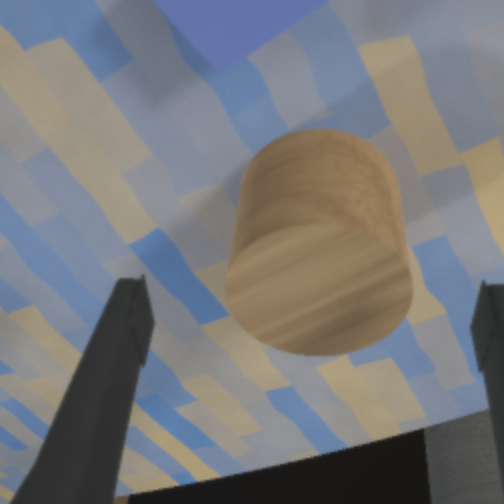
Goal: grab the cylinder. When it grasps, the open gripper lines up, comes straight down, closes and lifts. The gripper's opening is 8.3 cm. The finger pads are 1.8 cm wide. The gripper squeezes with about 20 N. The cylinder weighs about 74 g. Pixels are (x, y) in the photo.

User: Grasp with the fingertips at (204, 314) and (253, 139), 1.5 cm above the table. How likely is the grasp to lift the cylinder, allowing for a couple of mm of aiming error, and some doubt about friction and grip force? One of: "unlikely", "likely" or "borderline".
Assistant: unlikely
